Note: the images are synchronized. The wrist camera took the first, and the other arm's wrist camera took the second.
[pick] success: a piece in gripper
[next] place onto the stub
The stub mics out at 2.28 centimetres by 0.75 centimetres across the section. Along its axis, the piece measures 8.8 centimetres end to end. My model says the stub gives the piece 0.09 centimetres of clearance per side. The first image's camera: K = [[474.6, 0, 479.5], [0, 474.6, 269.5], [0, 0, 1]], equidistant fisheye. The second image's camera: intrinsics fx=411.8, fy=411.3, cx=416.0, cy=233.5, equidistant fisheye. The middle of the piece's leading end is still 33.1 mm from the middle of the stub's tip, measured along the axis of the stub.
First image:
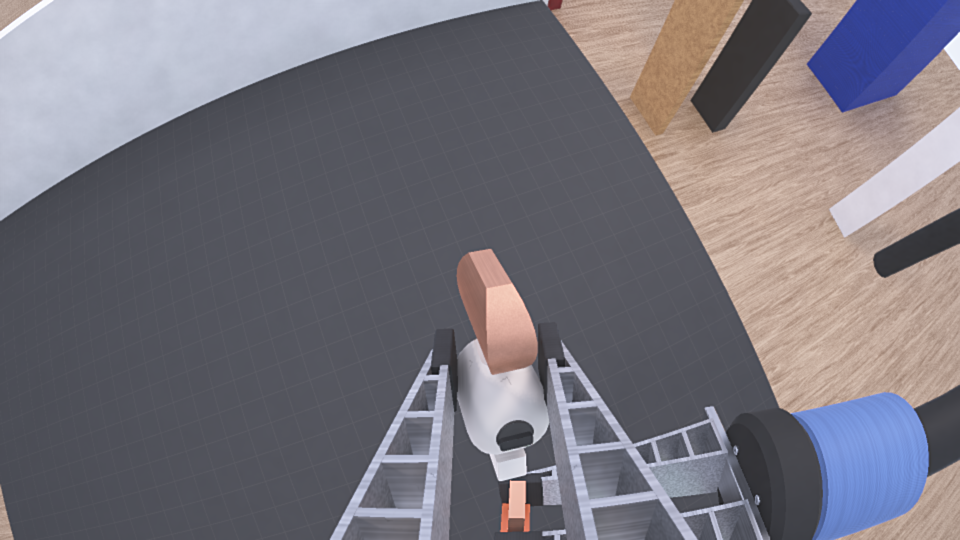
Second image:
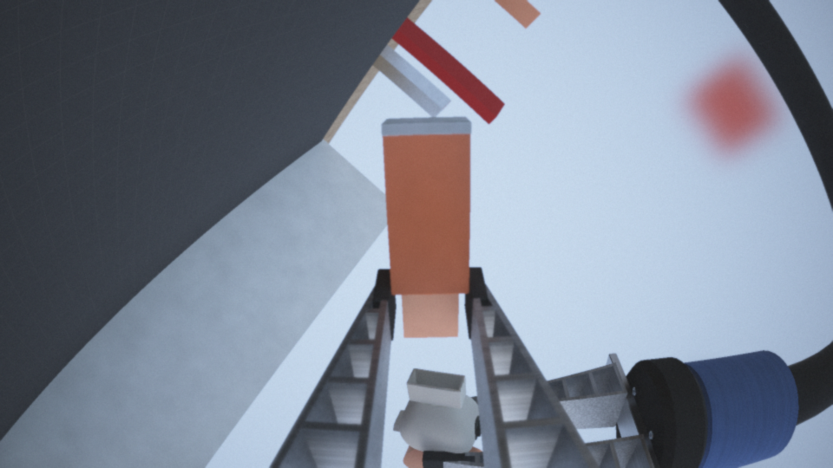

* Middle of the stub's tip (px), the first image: [517, 498]
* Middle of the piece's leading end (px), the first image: [504, 454]
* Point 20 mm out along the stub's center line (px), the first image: [519, 471]
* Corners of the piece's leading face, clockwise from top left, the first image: [483, 435], [508, 429], [527, 475], [498, 482]
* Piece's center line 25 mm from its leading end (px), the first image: [500, 413]
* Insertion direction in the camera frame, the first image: [0.01, 0.91, 0.41]
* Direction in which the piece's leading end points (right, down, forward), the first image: [0.08, 0.88, 0.47]
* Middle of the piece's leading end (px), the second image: [436, 379]
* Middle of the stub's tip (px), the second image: [430, 332]
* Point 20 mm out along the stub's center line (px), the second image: [431, 368]
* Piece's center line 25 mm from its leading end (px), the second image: [439, 411]
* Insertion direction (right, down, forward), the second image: [-0.03, -0.93, -0.37]
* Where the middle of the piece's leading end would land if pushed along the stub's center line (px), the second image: [435, 323]
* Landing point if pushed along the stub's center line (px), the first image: [502, 501]
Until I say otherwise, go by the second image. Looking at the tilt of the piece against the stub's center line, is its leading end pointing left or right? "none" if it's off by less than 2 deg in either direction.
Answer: Left
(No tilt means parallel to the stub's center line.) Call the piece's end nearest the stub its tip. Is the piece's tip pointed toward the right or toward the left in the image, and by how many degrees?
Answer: Toward the left, 3.8°
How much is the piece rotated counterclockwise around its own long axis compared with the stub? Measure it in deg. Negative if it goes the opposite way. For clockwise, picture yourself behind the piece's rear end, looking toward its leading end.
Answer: 17.4
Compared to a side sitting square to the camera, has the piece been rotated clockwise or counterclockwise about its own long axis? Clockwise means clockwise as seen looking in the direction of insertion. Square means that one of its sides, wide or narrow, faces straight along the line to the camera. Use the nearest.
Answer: Counterclockwise
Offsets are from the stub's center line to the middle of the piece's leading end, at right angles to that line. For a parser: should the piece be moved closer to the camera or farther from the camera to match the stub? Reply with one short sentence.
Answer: It should be moved closer to the camera.
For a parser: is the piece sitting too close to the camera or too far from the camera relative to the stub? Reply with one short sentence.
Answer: It is too far from the camera.
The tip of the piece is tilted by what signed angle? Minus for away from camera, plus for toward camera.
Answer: +3.9°
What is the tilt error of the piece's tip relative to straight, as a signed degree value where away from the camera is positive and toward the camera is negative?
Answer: -3.9°
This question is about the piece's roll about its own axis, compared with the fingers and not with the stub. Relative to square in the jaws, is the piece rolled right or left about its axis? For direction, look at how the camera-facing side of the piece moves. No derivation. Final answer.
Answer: Left
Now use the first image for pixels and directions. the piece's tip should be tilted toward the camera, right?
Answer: yes
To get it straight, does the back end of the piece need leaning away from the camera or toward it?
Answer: Away from the camera
